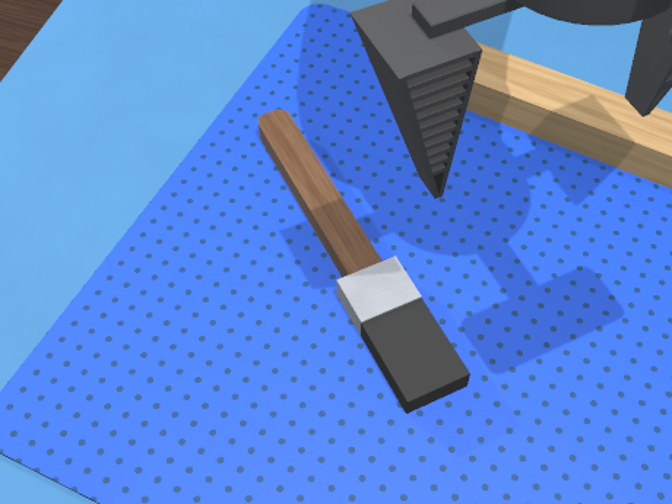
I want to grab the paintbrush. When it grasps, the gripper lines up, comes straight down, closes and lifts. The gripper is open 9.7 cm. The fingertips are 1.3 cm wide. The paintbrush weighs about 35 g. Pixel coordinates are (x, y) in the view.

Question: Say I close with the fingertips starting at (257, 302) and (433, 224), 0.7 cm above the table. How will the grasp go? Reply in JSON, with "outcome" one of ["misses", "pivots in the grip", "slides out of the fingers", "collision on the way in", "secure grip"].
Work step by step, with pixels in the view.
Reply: Way in: clear.
The fingers overlap it by 0.5 cm from their tips.
Width at the pads: 1.7 cm
Once gripped, the pads press on it head-on.
Weight: about 35 g
Center of mass: (357, 260), 0.0 cm horizontally from the middle of where it's gripped
The pads can hold that.
Answer: {"outcome": "secure grip"}
